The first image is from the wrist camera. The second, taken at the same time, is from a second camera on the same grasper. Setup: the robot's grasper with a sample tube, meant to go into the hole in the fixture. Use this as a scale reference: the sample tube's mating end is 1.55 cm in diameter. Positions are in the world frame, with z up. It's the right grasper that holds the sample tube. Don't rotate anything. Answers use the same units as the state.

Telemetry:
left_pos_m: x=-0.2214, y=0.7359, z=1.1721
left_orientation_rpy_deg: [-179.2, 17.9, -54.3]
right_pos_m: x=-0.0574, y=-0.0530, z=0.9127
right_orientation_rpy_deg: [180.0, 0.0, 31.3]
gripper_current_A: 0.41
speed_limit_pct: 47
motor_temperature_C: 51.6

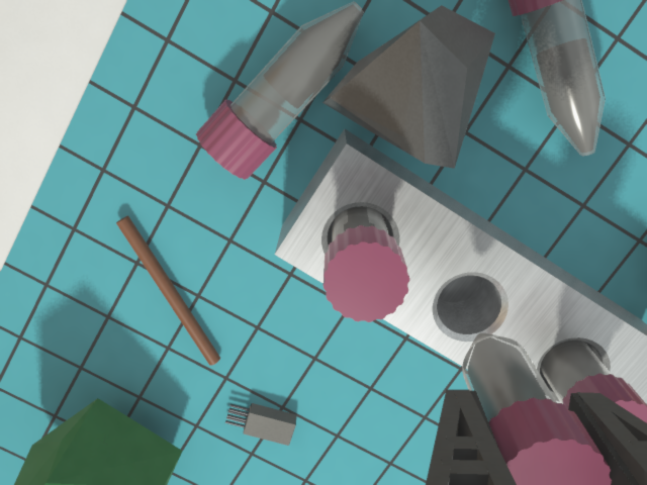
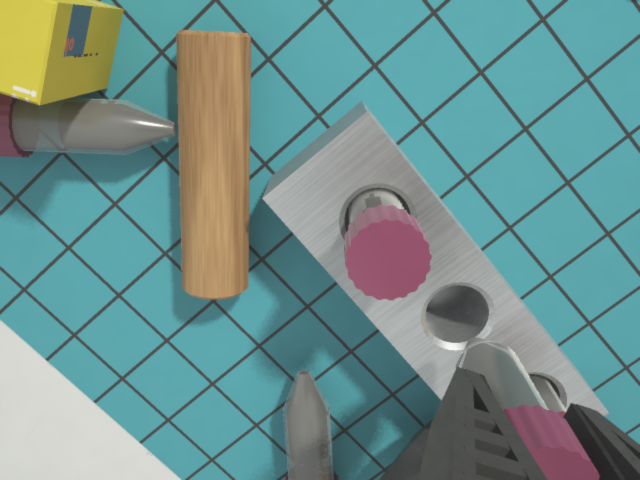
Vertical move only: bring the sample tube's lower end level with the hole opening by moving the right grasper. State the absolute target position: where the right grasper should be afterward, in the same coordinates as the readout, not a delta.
x=-0.0574, y=-0.0530, z=0.8948

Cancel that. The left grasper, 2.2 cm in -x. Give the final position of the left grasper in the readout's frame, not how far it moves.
x=-0.2434, y=0.7359, z=1.1721
